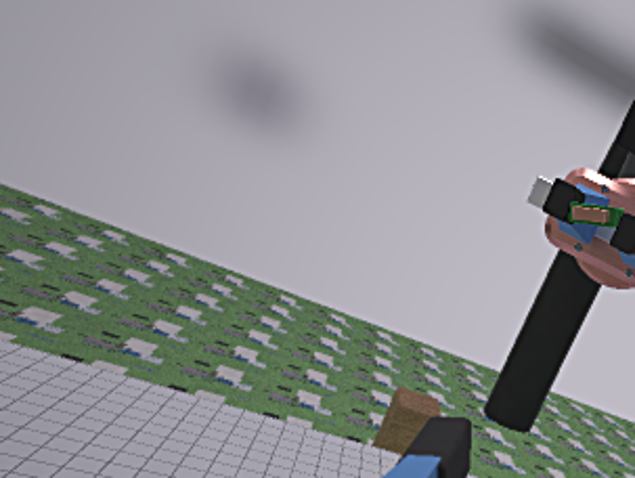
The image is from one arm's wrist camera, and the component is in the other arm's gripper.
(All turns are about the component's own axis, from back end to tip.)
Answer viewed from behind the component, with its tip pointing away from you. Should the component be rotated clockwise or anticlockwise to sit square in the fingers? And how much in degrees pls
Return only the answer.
19° anticlockwise

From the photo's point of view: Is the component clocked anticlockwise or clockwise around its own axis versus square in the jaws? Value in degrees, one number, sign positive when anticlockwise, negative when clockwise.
19
